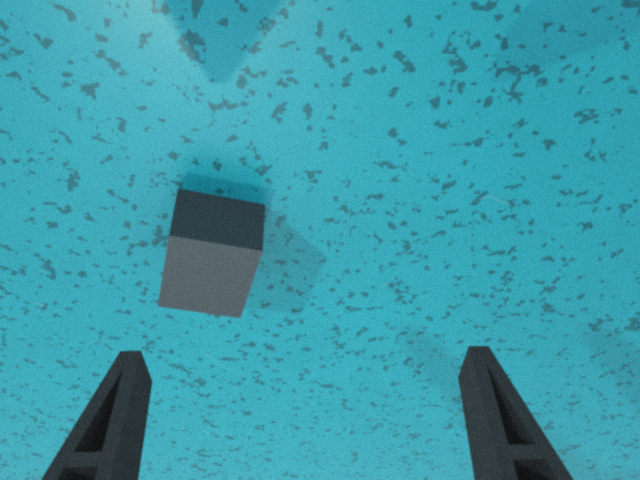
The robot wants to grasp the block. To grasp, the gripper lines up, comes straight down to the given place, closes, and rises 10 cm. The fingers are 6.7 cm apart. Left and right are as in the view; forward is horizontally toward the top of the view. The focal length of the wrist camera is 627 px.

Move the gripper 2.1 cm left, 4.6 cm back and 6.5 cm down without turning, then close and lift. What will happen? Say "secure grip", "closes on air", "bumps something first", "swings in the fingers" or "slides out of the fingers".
secure grip

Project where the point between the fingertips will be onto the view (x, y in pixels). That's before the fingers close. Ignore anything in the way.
(242, 267)

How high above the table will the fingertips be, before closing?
0.8 cm
